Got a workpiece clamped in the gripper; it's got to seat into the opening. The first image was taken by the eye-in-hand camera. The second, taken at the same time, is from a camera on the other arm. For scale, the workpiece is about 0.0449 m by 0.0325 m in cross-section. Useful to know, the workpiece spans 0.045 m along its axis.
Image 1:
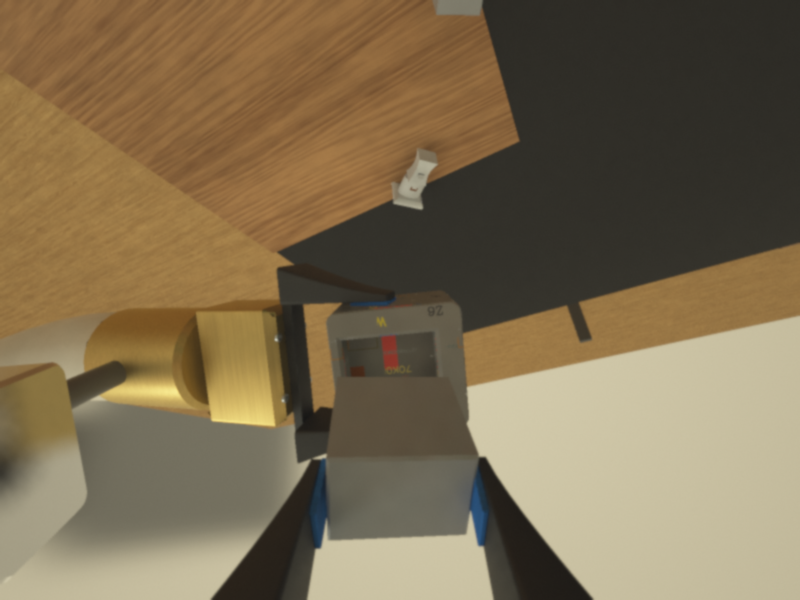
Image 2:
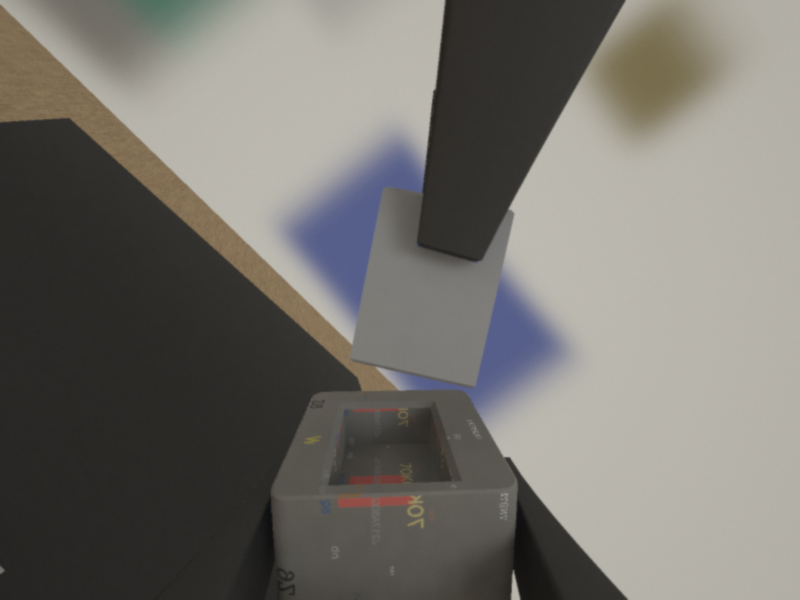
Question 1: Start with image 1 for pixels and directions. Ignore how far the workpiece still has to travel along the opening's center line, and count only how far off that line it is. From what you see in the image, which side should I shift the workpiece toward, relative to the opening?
The left
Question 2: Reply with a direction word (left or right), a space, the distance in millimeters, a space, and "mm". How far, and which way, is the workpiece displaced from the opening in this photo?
right 1.0 mm
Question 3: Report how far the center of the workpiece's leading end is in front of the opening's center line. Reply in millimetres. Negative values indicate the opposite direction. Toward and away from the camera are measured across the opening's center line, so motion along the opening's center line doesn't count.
-8.2
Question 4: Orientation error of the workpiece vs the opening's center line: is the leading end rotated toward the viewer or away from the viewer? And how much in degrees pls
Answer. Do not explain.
11° toward
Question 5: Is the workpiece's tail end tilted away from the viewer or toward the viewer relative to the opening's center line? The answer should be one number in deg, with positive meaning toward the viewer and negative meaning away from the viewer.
-11
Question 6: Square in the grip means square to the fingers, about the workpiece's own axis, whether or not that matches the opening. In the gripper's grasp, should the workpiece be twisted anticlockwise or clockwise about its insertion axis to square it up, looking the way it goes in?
Anticlockwise
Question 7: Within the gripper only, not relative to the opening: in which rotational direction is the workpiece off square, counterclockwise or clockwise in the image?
Clockwise
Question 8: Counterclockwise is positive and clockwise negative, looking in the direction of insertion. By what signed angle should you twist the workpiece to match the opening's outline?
+8°
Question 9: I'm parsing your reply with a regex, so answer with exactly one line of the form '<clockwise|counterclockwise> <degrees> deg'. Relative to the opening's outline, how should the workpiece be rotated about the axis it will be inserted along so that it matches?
counterclockwise 8 deg
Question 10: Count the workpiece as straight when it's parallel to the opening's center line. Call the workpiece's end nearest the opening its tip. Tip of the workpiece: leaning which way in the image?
Left
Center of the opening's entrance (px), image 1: [391, 369]
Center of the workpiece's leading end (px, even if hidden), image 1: [391, 409]
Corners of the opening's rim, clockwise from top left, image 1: [340, 341], [435, 332], [440, 397], [349, 406]
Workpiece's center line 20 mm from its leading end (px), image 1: [395, 442]
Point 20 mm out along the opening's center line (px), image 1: [390, 385]
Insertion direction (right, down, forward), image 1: [-0.01, -0.14, 0.99]
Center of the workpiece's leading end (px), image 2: [414, 356]
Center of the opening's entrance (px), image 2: [388, 434]
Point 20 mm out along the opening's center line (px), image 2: [388, 375]
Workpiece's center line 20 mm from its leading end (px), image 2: [427, 294]
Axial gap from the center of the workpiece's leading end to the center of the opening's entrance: 26.0 mm
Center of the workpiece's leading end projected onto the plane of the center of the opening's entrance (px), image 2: [414, 433]
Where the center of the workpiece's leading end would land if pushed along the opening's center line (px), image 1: [392, 386]
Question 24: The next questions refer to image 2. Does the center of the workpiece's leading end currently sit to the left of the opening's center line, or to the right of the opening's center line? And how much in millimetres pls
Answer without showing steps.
8.3 mm right
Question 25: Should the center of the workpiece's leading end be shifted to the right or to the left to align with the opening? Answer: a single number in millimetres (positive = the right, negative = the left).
-8.3
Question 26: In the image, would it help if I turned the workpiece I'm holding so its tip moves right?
Yes
